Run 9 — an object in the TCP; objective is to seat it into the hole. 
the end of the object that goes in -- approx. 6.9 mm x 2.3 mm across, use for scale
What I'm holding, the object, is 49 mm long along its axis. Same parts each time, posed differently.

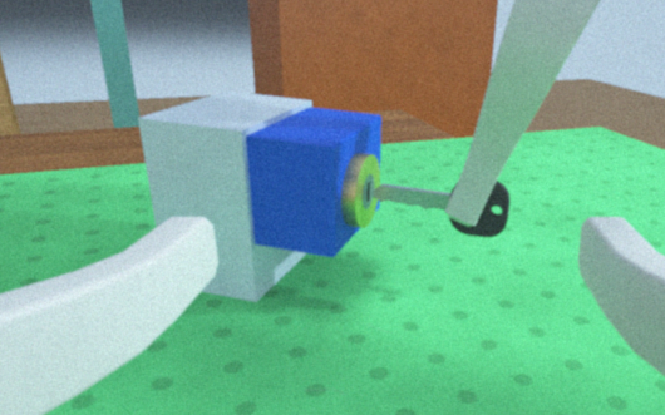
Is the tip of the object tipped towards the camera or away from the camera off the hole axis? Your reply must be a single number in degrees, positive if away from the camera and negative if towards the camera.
0

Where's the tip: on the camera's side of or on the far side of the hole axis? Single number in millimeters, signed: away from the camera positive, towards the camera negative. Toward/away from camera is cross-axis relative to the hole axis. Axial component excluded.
0.0

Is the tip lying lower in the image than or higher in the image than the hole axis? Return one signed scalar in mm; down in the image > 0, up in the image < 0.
0.0

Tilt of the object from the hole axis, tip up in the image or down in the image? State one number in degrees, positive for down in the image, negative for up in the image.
0

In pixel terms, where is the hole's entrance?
[368, 191]

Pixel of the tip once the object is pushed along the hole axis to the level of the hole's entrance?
[368, 191]

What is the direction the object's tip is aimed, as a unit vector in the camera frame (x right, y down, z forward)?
[-0.97, -0.15, 0.20]

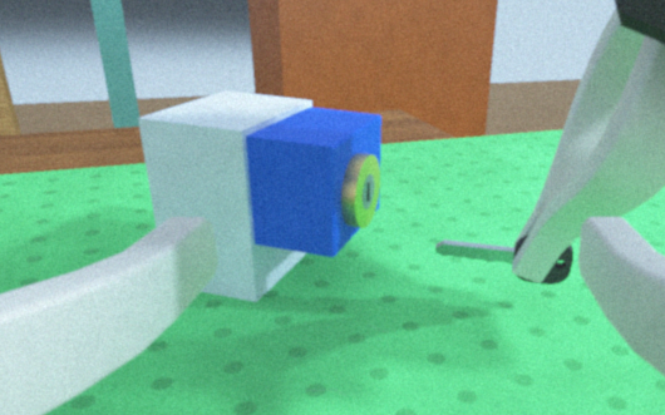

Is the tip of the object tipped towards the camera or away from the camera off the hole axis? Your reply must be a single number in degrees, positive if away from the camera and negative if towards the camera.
-5

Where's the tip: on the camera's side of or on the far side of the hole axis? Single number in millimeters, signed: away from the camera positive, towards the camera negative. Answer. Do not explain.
6.4

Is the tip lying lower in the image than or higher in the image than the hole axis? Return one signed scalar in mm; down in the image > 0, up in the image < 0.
16.5

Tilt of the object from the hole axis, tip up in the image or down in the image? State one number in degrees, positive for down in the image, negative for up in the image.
2

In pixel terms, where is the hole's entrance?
[368, 191]

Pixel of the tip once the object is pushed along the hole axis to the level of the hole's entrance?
[367, 237]

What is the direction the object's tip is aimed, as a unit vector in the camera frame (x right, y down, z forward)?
[-0.99, -0.11, 0.11]

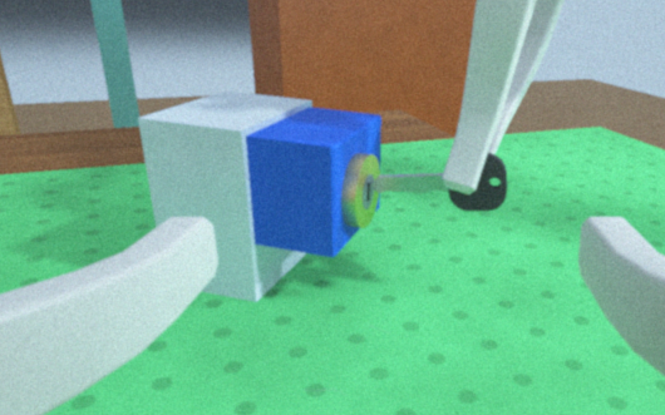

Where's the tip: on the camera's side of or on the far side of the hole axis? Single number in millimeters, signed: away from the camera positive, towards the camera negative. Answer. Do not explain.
2.3

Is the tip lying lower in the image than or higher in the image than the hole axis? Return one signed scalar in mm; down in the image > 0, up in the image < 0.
-2.5

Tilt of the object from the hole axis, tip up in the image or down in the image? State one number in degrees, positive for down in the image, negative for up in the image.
9

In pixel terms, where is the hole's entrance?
[368, 191]

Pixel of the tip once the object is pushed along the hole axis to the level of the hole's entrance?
[371, 185]

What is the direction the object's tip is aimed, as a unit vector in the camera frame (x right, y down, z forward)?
[-0.98, 0.01, 0.20]

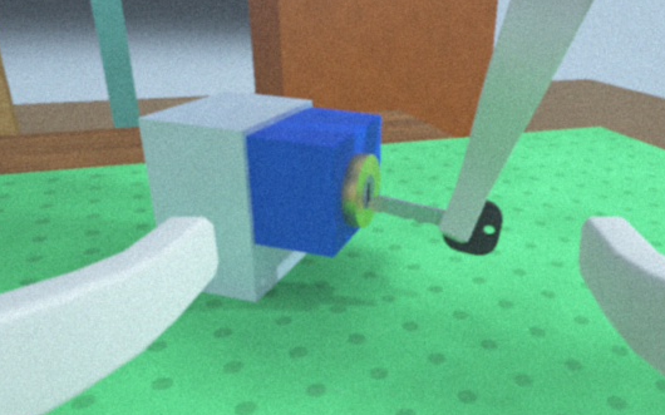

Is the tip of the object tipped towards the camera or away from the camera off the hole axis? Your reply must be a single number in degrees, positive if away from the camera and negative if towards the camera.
-5

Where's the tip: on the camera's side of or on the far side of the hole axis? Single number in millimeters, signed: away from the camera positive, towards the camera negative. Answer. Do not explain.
1.5

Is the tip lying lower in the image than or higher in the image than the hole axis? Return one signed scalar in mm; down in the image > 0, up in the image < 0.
4.0

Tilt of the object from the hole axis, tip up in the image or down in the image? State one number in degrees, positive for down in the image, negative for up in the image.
-4

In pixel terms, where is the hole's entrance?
[368, 191]

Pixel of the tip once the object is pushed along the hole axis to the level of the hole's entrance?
[368, 202]

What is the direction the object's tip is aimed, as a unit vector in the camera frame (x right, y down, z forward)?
[-0.97, -0.22, 0.10]

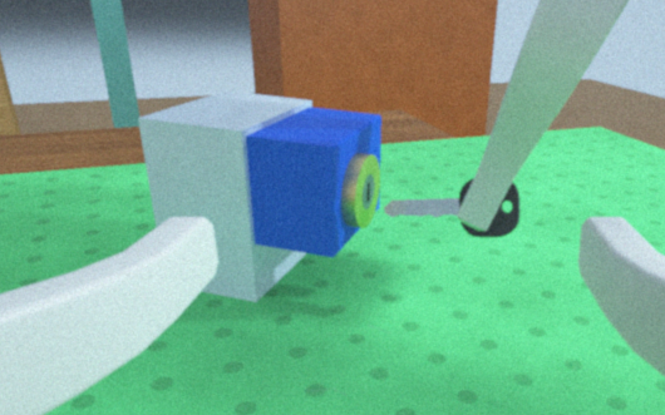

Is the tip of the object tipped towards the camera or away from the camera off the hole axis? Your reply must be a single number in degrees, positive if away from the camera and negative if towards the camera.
6

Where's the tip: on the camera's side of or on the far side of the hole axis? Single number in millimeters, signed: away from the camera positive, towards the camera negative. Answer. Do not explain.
2.8

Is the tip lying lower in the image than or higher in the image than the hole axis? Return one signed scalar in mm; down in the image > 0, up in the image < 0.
5.6

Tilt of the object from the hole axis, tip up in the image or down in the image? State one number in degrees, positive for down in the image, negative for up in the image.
9

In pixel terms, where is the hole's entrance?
[368, 191]

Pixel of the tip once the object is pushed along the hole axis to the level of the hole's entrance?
[368, 207]

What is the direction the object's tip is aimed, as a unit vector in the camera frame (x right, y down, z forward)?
[-0.95, 0.01, 0.31]
